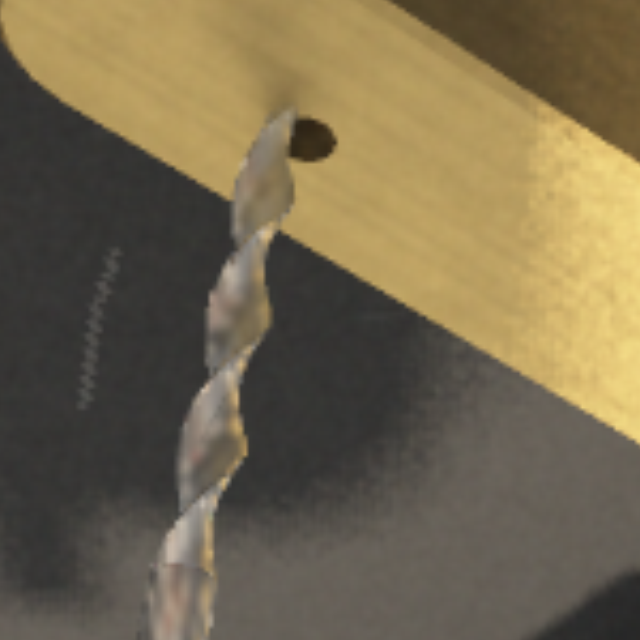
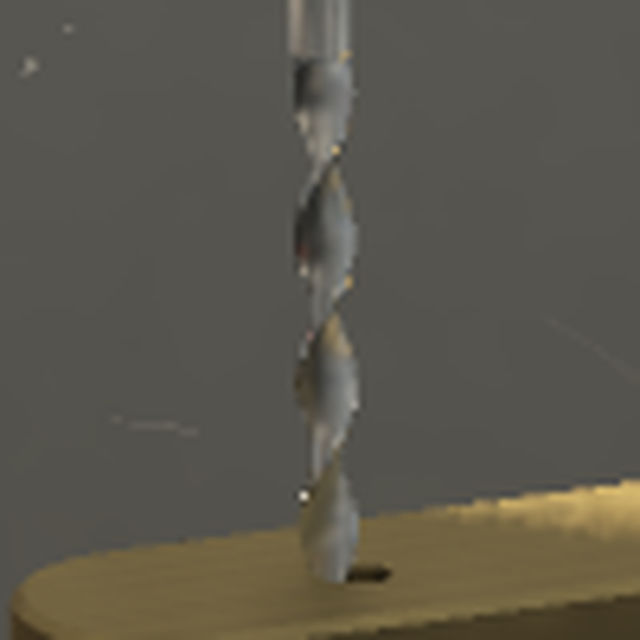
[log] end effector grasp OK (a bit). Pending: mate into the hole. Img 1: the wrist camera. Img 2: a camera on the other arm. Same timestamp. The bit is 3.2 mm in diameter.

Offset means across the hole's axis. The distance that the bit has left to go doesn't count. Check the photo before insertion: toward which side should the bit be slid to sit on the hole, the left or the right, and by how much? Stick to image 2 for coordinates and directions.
The right, 1.8 mm
